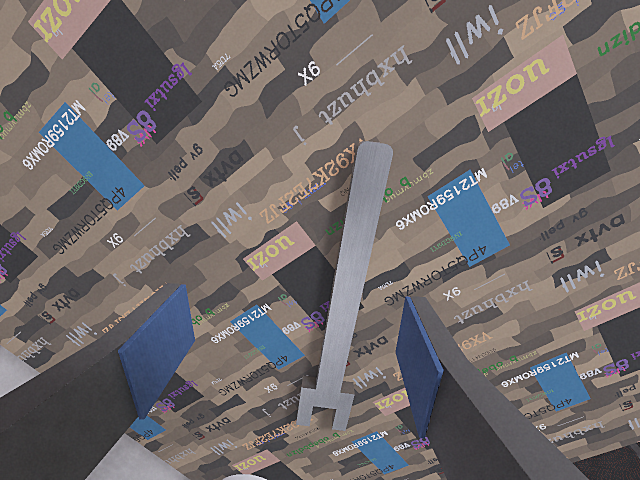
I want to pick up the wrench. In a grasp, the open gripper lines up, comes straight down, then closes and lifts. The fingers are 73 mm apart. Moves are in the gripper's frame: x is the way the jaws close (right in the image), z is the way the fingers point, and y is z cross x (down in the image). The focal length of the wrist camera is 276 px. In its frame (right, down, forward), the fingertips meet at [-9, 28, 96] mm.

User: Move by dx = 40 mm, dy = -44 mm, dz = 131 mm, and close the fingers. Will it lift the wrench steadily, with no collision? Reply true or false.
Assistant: false
